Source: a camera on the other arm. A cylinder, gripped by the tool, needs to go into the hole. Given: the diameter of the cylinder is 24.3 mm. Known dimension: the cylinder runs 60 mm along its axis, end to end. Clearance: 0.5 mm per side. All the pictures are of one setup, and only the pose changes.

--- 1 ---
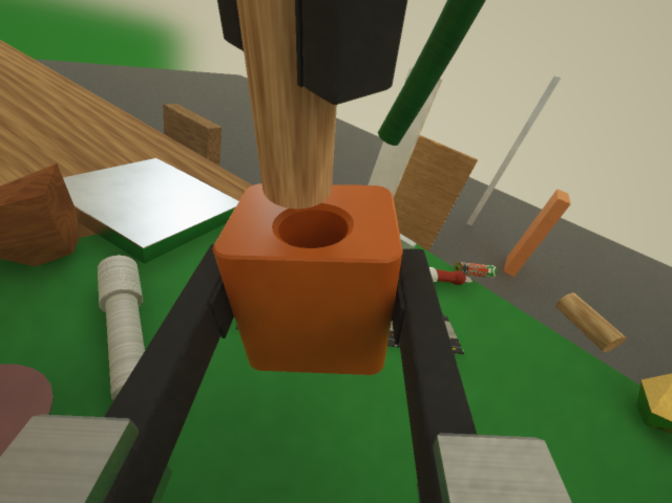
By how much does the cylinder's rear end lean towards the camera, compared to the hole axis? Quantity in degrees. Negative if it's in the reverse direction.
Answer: +10

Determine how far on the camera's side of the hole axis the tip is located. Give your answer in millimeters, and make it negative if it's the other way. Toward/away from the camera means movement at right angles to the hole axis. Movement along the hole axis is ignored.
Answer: -8.3

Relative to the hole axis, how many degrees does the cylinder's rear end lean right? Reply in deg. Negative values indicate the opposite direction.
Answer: +3

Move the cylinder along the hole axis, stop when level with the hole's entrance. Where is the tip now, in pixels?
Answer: (299, 212)

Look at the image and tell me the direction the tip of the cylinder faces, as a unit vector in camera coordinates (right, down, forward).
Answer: [-0.06, 0.66, 0.75]

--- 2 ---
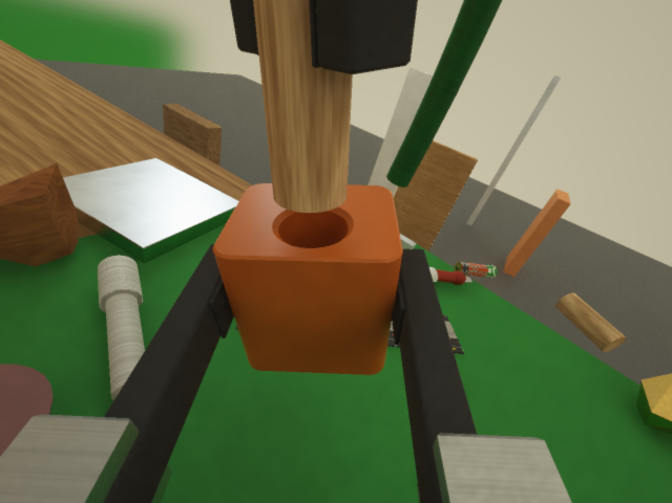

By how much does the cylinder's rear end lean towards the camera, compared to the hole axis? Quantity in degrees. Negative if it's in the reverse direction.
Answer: -2

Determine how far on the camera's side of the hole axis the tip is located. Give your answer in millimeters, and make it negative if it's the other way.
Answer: +0.2

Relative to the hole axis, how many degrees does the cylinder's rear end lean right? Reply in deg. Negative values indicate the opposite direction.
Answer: +2

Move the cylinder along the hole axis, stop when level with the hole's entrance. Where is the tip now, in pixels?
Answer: (312, 223)

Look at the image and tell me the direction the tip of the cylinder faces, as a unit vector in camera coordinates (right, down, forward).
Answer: [-0.03, 0.80, 0.60]

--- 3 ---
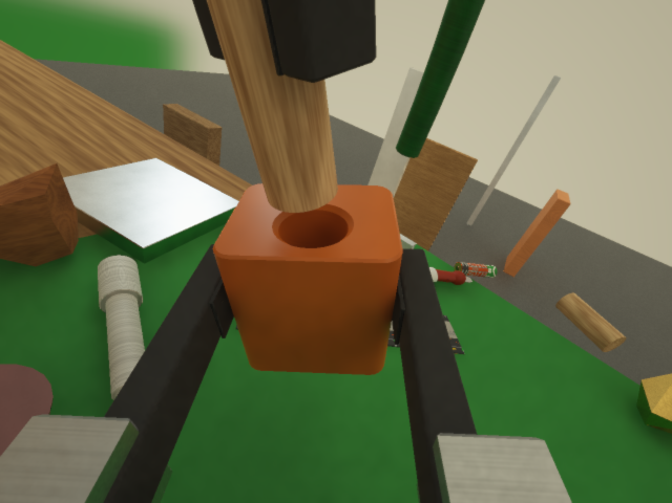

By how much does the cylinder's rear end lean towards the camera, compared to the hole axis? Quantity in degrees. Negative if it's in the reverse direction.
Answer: +4

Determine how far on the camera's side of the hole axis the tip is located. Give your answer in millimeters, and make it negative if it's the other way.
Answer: -3.2

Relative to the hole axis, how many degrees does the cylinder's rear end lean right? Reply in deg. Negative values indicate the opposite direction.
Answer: -6

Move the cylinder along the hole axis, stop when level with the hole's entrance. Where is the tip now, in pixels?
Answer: (304, 219)

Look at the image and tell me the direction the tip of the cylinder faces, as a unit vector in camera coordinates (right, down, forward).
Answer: [0.10, 0.72, 0.69]

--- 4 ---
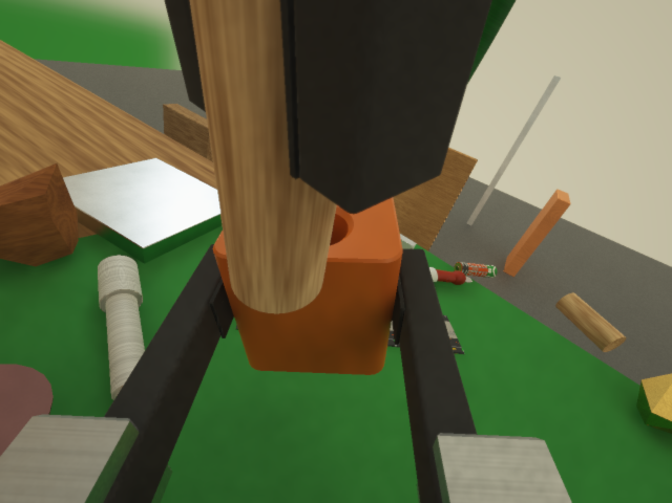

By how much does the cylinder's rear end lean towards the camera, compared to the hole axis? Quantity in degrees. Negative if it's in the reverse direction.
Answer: +7

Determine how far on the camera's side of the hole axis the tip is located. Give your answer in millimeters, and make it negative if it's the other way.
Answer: +31.2

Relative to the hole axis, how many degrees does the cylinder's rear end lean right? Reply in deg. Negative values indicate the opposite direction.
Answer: +8

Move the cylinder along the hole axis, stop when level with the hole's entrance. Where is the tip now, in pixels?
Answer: (280, 288)

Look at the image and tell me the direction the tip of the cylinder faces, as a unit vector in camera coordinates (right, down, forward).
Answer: [-0.15, 0.70, 0.70]

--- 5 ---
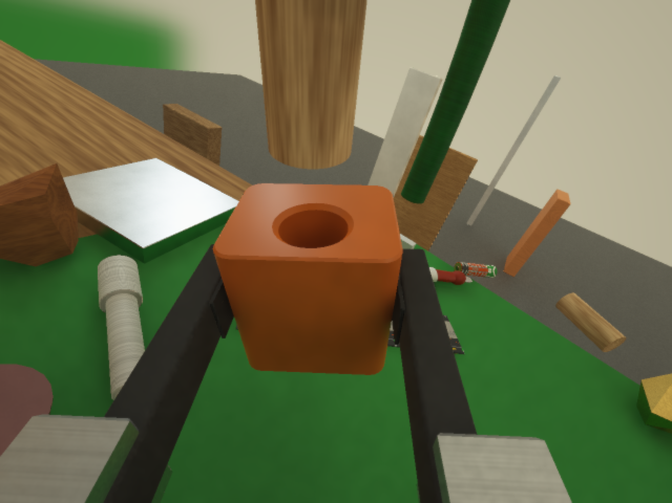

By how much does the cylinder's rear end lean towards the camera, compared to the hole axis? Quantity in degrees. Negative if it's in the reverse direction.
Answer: +6

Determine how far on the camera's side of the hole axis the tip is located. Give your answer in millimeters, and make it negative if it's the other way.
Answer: +2.4

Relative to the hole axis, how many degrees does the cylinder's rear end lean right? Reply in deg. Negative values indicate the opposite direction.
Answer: +4

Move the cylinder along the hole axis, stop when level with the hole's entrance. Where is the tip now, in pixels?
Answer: (314, 227)

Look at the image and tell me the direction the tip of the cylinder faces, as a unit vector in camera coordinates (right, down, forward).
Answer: [-0.07, 0.71, 0.70]
